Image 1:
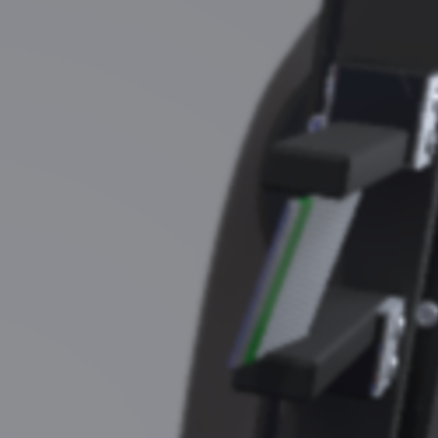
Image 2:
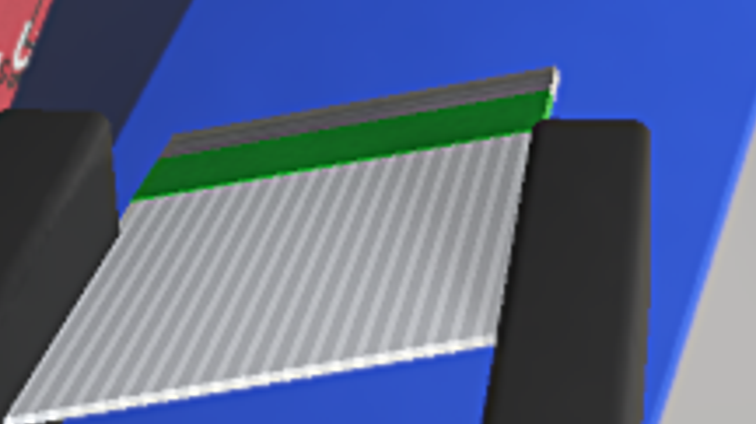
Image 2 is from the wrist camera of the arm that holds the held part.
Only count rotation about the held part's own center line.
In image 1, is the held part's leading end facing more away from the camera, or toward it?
toward
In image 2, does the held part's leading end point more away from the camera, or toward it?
away
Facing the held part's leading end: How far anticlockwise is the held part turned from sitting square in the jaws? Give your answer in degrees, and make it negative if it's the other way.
-12
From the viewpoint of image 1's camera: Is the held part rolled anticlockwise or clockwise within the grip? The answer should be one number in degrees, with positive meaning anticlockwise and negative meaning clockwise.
-12
